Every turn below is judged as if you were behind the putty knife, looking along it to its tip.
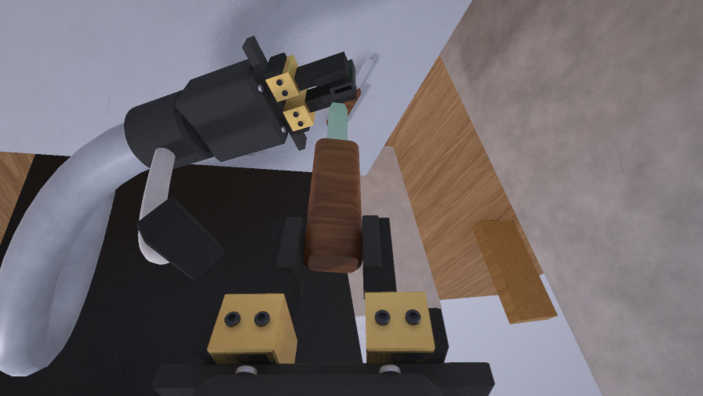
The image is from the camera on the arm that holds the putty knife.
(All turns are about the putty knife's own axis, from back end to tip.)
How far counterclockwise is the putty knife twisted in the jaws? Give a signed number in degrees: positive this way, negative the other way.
-10
